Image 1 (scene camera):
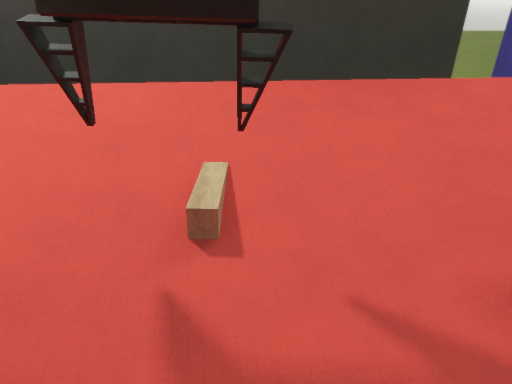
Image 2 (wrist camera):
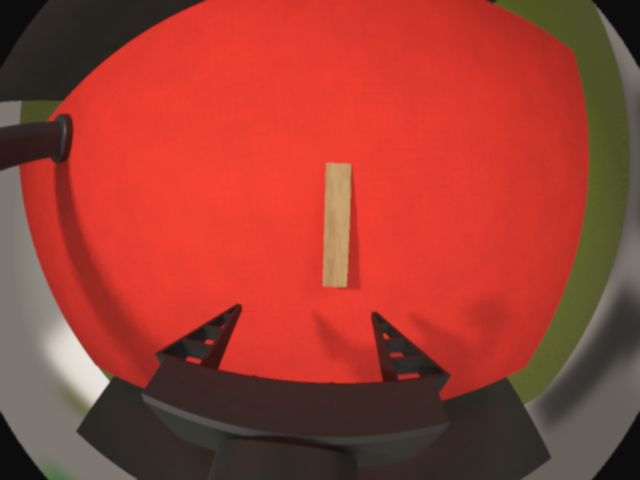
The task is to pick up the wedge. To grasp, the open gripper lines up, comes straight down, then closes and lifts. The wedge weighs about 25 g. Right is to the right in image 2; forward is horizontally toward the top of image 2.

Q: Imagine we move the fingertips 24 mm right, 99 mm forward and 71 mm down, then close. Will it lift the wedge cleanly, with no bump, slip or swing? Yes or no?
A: No

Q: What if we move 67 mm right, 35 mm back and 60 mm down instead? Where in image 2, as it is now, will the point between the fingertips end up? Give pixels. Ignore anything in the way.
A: (375, 302)

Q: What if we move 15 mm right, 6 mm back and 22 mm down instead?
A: (325, 301)
